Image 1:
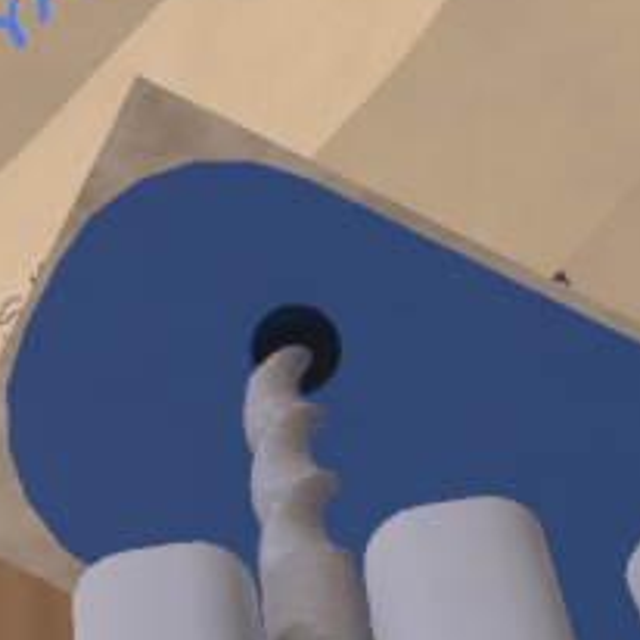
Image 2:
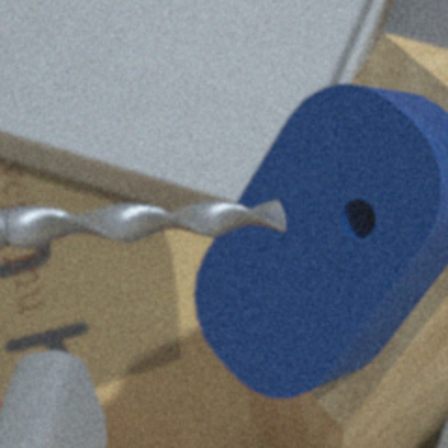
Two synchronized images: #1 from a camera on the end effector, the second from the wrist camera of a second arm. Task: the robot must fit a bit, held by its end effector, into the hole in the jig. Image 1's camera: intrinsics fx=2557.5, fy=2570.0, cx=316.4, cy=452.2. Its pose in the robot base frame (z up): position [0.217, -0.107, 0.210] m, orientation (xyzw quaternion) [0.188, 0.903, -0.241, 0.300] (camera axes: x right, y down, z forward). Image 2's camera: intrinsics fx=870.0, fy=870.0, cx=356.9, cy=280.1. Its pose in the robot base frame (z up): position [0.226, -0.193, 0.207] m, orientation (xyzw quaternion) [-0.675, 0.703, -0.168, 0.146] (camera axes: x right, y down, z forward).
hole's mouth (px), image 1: (295, 349)
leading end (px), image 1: (278, 372)
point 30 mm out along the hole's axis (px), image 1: (289, 315)
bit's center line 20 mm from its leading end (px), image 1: (296, 489)
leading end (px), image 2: (279, 216)
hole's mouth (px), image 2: (358, 219)
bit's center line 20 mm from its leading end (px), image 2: (129, 223)
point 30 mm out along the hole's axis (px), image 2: (220, 235)
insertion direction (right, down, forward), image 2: [0.50, -0.12, 0.86]
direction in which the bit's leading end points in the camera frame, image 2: [0.75, -0.08, 0.65]
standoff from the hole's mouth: 16 mm
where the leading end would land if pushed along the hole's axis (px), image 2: (345, 209)
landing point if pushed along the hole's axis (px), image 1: (282, 385)
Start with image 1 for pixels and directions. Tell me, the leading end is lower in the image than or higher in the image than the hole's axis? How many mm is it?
2 mm lower
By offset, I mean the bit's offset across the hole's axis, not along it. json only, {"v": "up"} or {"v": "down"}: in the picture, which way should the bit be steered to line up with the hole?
{"v": "up"}
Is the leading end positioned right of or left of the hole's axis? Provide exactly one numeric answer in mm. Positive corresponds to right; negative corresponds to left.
-1
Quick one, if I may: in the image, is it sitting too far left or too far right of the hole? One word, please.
left
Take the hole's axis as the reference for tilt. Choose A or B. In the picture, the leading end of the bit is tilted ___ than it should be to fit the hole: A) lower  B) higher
B
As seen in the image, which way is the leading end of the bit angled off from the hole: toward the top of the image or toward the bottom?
top
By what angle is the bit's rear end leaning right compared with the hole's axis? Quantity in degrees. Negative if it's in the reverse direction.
3
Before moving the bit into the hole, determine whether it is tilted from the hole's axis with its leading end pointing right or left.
left
